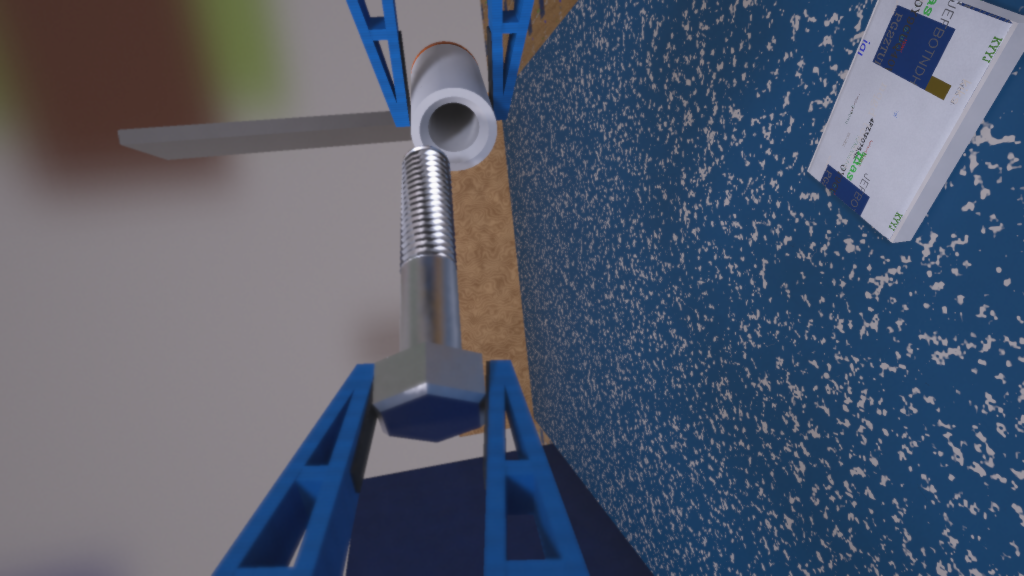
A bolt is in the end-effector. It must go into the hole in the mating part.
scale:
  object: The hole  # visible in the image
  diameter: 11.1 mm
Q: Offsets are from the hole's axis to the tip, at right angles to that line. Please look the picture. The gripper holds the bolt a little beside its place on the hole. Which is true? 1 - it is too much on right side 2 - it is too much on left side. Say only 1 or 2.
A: 2

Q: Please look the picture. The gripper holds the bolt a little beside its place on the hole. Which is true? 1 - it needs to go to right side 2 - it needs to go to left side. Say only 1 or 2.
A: 1

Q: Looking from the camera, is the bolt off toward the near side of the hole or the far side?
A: Far side

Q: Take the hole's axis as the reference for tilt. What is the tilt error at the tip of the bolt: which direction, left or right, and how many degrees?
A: Right, 2°

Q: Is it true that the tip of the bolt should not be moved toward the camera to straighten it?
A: Yes

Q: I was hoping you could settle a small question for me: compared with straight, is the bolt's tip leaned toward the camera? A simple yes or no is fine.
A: Yes
